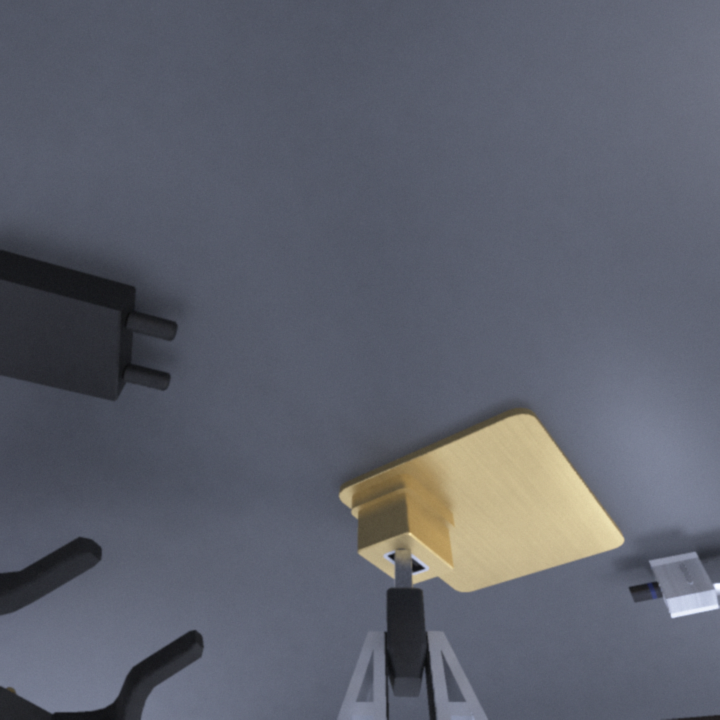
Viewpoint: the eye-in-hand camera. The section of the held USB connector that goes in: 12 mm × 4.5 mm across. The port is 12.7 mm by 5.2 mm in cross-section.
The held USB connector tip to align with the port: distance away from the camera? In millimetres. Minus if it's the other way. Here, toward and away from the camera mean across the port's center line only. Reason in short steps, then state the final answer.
Leading end at (402, 560), port at (406, 562)
Gap along the axis ≈ 0.5 mm
Pushed straight in, it lands at (402, 558)
Its miss has a component of 3.4 px closer to the camera
Scale that way ≈ 1.78 px/mm
Offset = 3.4 / 1.78 = 1.9 mm
Final answer: 1.9
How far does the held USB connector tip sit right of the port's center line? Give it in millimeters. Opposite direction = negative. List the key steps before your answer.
Leading end at (402, 560), port at (406, 562)
Gap along the axis ≈ 0.5 mm
Pushed straight in, it lands at (402, 558)
Its miss has a component of 4.1 px left
Scale that way ≈ 3.52 px/mm
Offset = 4.1 / 3.52 = 1.2 mm
Final answer: -1.2
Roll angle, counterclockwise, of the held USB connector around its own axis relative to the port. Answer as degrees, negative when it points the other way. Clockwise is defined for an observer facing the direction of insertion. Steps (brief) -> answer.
Across its leading end, its midline runs from (394, 560) to (410, 560)
Matched to the port, that would run from (395, 563) to (409, 558)
So it's rolled about 34° clockwise
Final answer: -34
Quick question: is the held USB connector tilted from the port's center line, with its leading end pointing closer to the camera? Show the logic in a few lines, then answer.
If it were straight, the held USB connector would be seen about 62° from end-on
It's seen about 60° from end-on
Its tail end leans 62 - 60 = 2° closer to the camera, so its leading end points farther from the camera
Final answer: No
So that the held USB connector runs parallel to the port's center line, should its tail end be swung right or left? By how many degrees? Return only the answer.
1 degree right
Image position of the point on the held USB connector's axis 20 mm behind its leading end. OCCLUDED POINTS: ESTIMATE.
(405, 635)
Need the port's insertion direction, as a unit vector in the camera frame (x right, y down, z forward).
[0.01, -0.64, 0.77]
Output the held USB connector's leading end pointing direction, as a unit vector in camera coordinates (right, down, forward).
[0.03, -0.61, 0.79]
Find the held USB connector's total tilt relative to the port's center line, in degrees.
2
